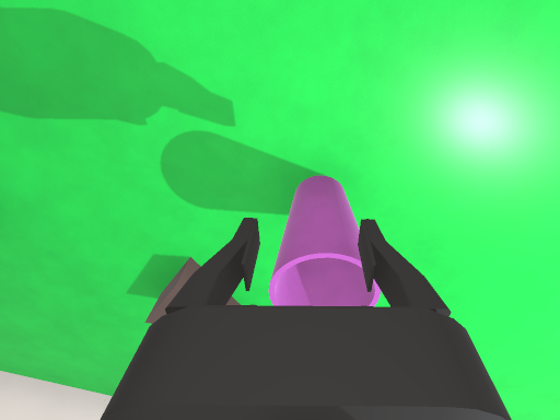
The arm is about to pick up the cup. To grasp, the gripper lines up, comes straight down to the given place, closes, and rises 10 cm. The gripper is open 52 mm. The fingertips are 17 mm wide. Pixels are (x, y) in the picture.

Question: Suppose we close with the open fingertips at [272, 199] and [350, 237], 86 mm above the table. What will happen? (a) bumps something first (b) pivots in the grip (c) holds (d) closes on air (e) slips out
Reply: a
